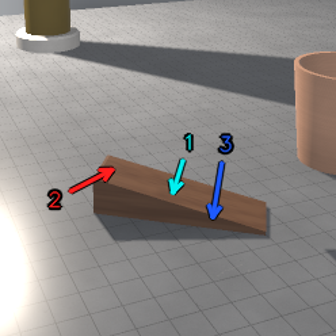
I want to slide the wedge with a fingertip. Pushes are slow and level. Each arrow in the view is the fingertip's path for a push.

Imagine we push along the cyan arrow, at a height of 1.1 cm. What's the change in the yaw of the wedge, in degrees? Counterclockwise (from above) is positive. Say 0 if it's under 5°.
-11
